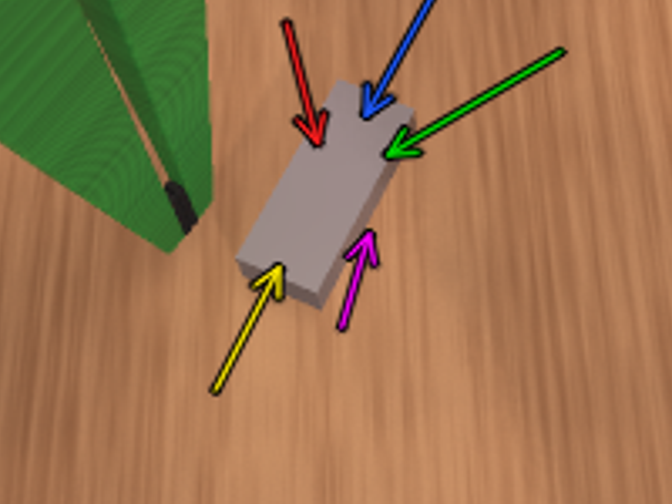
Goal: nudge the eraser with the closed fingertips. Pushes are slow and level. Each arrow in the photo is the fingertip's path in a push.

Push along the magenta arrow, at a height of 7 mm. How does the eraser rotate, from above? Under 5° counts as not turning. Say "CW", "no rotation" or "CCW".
no rotation
